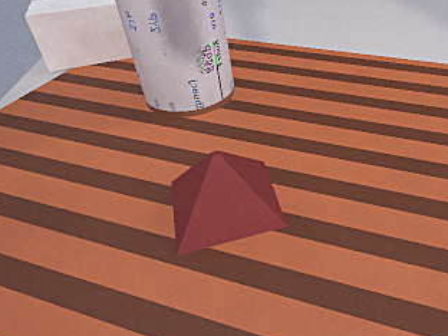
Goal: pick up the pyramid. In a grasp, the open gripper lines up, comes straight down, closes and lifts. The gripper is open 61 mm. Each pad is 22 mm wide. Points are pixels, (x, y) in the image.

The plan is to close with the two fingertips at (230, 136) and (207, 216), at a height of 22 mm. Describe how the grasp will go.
It slips out of the fingers as they lift.
